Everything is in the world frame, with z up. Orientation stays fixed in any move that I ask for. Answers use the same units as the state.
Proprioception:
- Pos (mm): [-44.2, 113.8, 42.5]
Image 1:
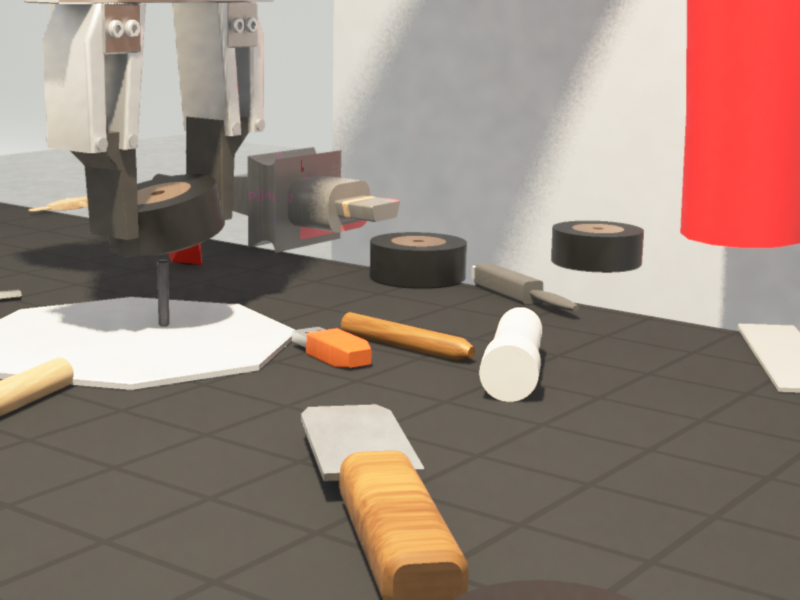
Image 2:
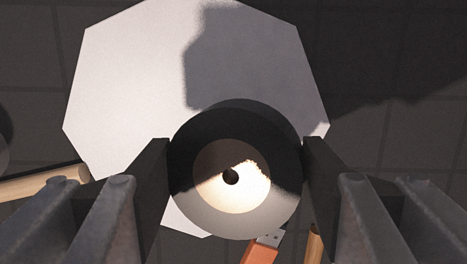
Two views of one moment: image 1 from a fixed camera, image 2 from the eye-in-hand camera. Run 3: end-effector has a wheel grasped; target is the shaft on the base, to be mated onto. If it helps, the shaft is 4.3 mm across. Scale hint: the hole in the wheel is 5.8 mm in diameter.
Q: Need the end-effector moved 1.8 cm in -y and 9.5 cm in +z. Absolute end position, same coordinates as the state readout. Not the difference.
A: [-44.2, 95.8, 137.5]
